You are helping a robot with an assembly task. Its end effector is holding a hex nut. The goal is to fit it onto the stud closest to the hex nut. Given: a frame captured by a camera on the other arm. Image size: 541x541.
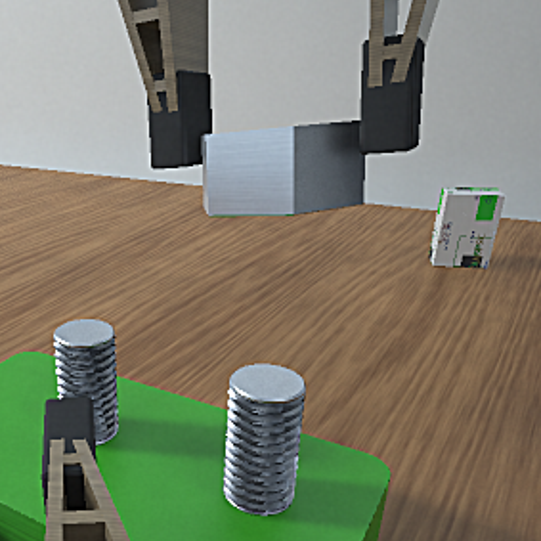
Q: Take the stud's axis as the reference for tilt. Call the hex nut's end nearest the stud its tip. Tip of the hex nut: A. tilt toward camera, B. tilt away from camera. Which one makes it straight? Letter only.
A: B

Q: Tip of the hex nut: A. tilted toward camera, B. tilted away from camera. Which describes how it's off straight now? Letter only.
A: A

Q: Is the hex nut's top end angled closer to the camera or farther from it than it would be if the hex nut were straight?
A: It's angled farther from the camera.

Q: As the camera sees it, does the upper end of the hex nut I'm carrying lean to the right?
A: No

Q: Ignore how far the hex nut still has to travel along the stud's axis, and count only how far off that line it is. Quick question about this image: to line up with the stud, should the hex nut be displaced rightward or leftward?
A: It should be displaced rightward.

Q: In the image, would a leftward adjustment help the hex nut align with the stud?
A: No
